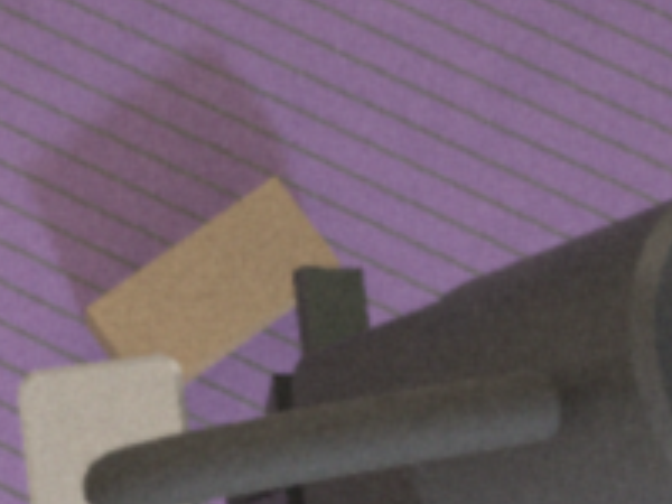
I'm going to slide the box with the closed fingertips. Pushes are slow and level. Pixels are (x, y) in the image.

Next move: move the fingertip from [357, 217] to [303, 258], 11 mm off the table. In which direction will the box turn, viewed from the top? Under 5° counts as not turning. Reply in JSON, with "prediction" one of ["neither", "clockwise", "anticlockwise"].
{"prediction": "neither"}
